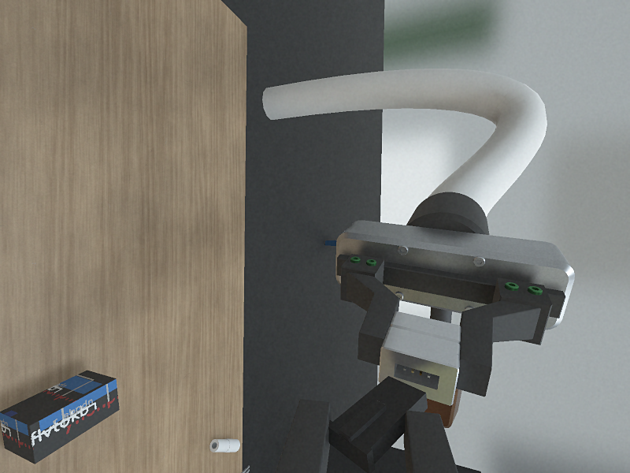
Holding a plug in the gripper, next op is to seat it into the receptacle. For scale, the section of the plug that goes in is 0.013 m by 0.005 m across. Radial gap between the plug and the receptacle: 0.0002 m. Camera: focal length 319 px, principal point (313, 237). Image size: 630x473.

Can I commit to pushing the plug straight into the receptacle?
No. Swing the plug's back end 24° to the right, pivoting on its leading end. Roll it 13° clockwise, as seen from its back end. Shift the plug 1.4 mm to the right and 0.7 mm toward the viewer. Then push it straight in.
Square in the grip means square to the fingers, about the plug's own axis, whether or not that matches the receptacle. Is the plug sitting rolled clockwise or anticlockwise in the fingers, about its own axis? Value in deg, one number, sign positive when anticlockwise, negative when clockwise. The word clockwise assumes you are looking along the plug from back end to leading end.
10
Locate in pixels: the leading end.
(407, 390)
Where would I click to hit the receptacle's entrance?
(415, 376)
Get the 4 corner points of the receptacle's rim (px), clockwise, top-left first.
(395, 363), (439, 376), (437, 390), (393, 376)
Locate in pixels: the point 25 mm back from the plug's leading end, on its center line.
(351, 442)
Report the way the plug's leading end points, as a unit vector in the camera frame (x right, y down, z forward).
[0.75, -0.23, 0.62]
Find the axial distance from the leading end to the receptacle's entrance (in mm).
6.2 mm
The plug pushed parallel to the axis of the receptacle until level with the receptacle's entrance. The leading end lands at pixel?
(411, 376)
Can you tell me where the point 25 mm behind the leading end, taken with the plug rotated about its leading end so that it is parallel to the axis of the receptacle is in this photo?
(389, 468)
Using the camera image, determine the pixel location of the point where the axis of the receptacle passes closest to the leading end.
(412, 390)
